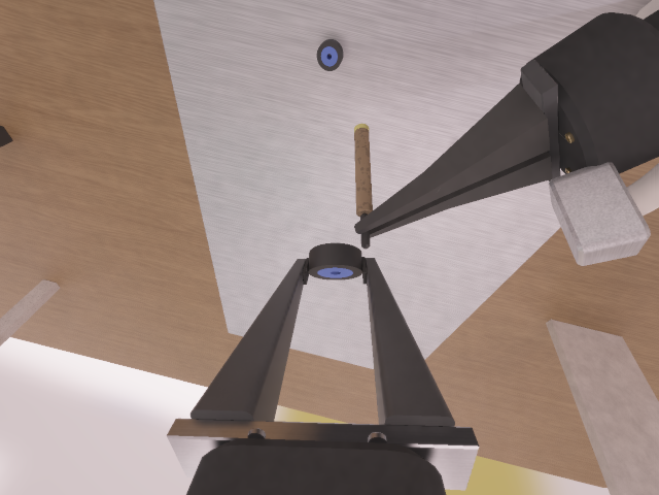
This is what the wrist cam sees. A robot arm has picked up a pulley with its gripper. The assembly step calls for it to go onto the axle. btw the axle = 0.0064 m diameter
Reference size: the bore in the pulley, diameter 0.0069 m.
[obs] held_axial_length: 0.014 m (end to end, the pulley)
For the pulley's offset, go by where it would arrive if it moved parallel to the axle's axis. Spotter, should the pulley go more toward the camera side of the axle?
No
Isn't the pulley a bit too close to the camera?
Yes
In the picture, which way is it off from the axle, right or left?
left
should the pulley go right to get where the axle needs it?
yes
